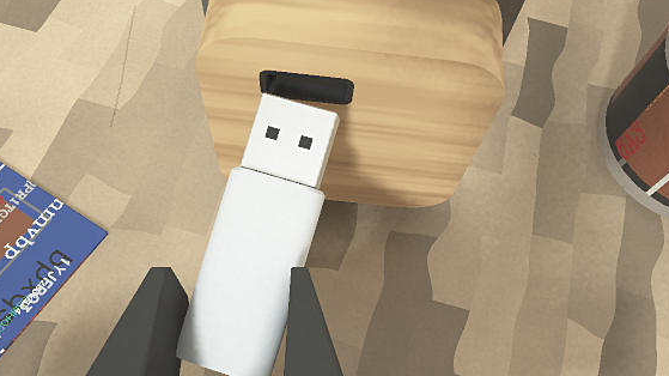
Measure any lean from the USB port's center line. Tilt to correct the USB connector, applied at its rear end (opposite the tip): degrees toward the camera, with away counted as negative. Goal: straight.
23°
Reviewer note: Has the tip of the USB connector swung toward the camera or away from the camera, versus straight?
The tip has swung 23° toward the camera.
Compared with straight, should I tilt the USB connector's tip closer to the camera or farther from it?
Farther from the camera.
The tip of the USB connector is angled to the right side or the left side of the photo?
It is angled to the right side.
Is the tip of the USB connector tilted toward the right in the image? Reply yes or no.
yes
